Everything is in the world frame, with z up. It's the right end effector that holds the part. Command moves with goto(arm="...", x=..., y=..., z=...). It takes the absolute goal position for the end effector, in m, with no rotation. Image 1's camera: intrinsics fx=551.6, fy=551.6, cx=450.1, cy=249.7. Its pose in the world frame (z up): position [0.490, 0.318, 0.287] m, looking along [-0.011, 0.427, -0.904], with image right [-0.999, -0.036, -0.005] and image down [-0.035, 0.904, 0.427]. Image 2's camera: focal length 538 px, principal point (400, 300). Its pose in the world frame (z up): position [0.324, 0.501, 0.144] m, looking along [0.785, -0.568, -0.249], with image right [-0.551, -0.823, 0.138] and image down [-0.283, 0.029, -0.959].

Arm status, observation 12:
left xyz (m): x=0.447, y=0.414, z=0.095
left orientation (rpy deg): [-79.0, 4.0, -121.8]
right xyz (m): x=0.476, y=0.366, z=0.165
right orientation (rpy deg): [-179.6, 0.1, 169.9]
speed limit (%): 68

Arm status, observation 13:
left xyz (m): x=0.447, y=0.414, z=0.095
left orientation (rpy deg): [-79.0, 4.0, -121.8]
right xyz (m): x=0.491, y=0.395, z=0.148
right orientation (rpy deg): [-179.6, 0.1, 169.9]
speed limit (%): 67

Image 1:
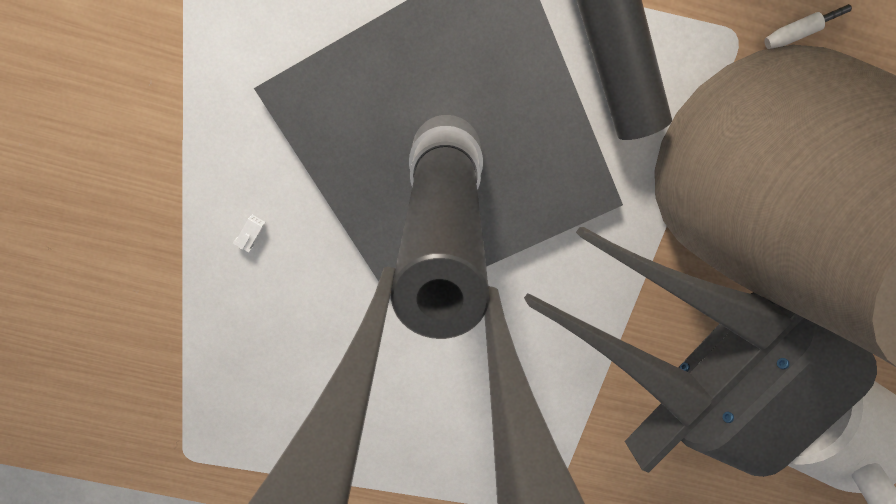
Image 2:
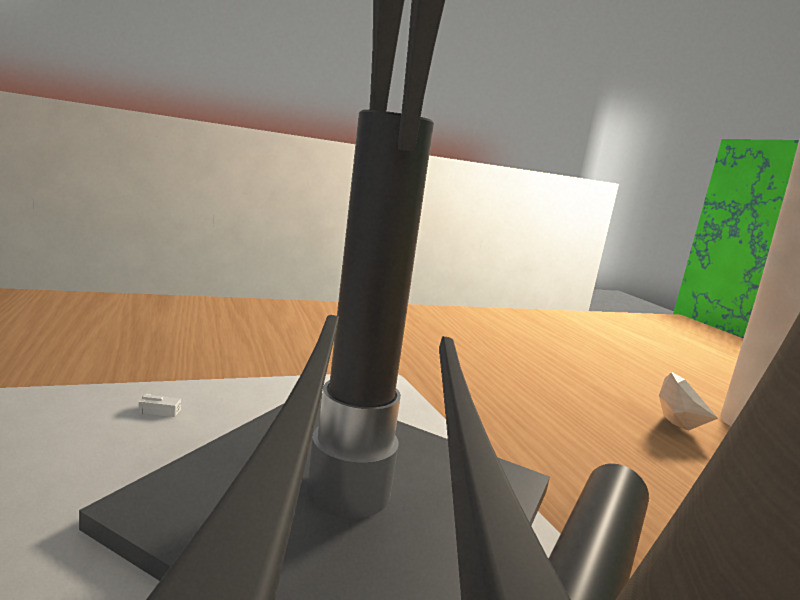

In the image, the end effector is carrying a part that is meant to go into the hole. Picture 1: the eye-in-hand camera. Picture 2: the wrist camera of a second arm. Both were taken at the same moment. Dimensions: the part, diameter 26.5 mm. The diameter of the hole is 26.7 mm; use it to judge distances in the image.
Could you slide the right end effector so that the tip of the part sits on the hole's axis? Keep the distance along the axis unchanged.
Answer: goto(arm="right", x=0.491, y=0.395, z=0.148)
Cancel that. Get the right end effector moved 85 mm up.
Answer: goto(arm="right", x=0.491, y=0.395, z=0.233)
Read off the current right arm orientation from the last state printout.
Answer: [-179.6, 0.1, 169.9]
